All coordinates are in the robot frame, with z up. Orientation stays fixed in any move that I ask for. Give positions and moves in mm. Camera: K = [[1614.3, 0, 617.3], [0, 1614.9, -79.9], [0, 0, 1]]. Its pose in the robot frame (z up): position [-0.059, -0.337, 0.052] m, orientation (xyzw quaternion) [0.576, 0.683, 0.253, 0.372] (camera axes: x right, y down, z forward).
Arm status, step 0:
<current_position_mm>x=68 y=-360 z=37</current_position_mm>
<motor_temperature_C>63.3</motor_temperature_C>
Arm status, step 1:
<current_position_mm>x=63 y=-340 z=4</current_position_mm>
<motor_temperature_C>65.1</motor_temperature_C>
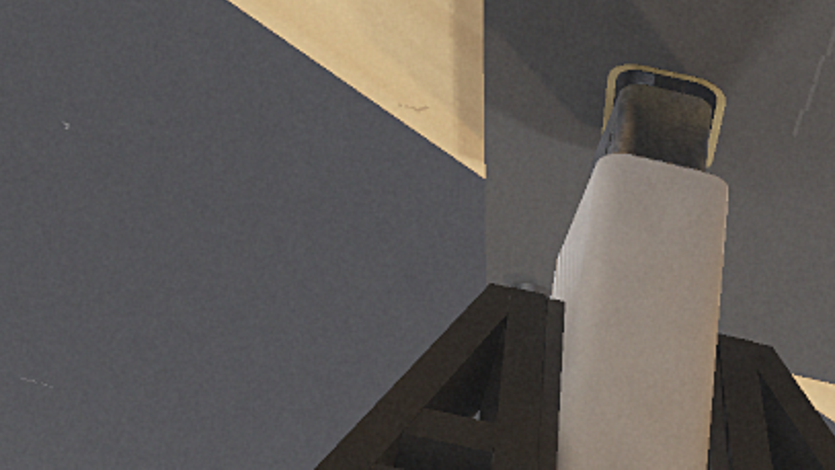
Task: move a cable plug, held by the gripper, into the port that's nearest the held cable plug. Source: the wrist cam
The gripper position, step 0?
x=68 y=-360 z=37

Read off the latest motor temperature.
65.1 C

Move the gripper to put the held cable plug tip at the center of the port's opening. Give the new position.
x=62 y=-339 z=3
